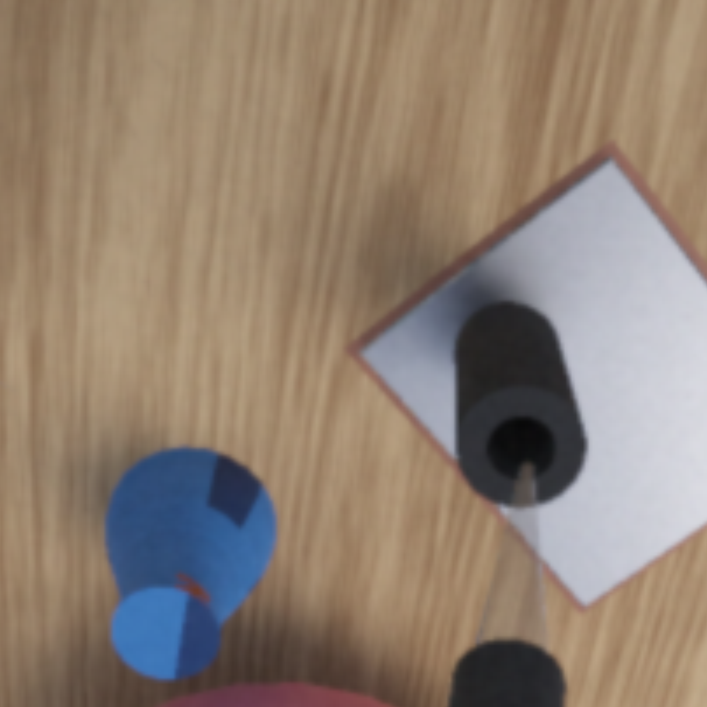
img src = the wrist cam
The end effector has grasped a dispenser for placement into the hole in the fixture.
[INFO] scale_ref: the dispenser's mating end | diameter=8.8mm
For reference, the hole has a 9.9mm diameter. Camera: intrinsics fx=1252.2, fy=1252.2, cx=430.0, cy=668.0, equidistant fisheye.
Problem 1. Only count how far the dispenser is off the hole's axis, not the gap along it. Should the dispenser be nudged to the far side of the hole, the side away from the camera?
Yes

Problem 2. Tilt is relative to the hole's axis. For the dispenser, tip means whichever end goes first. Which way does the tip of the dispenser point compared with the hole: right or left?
Right

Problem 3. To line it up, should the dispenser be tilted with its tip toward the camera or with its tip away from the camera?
Tilt it 8° with its tip away from the camera.

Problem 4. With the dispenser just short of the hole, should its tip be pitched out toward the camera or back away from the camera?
Back away from the camera

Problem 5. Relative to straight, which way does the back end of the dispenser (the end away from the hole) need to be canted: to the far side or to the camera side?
Camera side
